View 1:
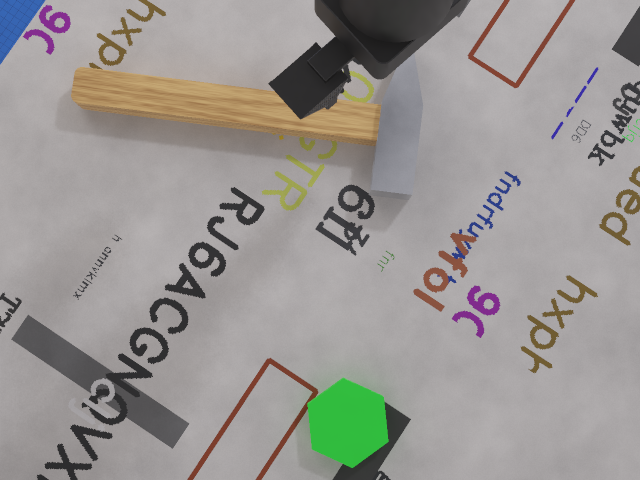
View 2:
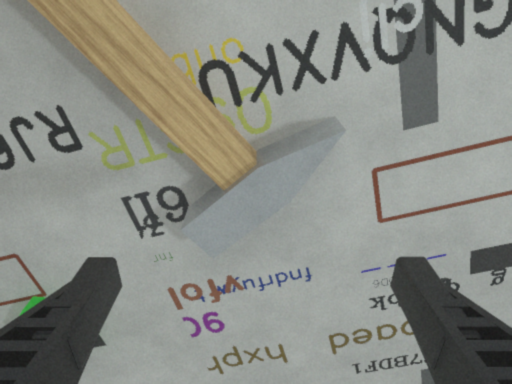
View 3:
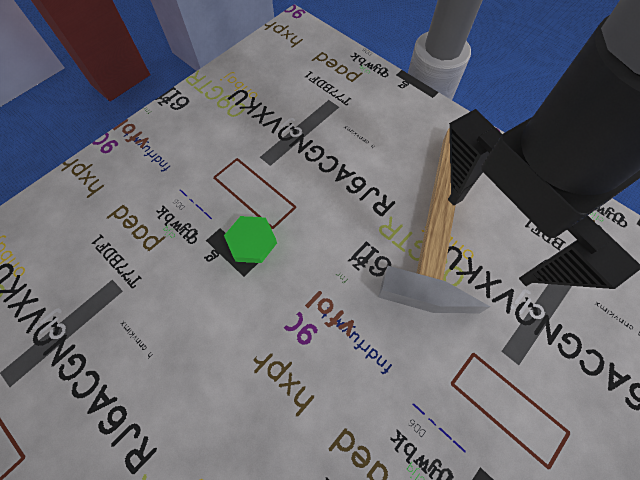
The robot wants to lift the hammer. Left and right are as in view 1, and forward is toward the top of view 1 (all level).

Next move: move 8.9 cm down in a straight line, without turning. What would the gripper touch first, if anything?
Nothing
